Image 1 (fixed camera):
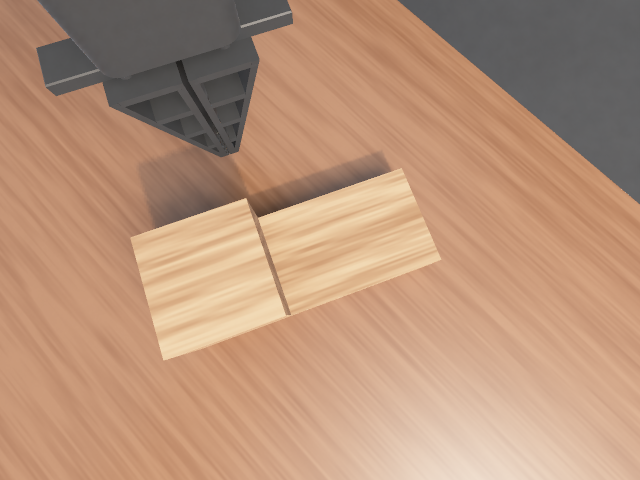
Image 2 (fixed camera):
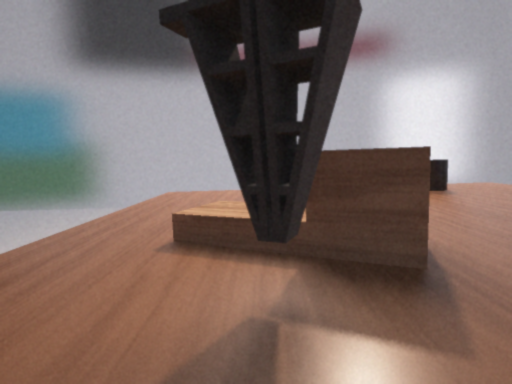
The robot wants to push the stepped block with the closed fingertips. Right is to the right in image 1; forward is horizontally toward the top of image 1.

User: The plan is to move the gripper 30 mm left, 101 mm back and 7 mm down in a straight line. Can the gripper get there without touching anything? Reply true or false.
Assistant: false
